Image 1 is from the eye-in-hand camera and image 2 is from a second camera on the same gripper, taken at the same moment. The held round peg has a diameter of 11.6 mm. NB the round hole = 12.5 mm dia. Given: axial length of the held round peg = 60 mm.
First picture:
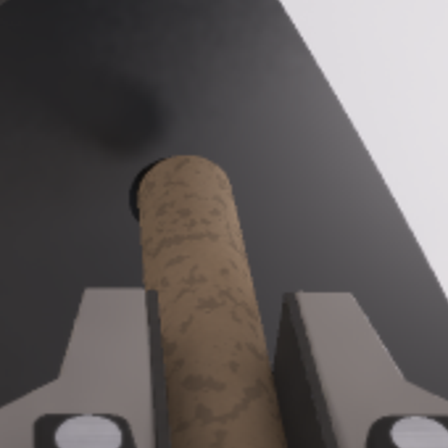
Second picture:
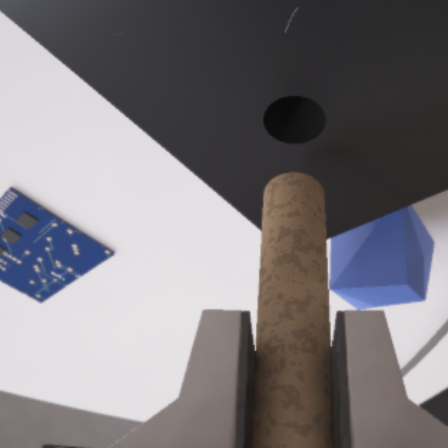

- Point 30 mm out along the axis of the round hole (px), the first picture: (191, 319)
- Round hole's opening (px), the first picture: (173, 197)

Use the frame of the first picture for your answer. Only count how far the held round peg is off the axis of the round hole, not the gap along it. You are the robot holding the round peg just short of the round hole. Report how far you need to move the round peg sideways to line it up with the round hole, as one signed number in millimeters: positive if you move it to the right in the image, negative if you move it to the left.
-1.5 mm
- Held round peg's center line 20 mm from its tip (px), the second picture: (293, 274)
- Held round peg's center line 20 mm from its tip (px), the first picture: (198, 288)
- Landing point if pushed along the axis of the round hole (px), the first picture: (176, 150)
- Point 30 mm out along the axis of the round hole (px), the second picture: (293, 236)
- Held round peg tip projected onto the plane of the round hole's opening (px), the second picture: (294, 147)
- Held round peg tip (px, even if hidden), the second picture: (294, 193)
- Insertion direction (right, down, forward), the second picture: [0.01, -0.82, 0.57]

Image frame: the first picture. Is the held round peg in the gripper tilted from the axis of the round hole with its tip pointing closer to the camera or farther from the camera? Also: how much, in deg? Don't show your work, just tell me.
3° closer

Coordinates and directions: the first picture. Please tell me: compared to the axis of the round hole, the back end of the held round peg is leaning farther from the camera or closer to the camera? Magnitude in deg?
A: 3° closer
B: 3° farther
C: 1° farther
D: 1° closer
B
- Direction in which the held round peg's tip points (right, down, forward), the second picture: [0.01, -0.79, 0.61]

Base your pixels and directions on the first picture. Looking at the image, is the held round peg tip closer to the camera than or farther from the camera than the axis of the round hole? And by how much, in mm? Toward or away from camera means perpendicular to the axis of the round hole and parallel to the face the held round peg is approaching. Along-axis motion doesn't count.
7.2 mm closer
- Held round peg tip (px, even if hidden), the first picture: (184, 194)
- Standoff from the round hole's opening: 13.2 mm
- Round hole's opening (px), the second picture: (294, 120)
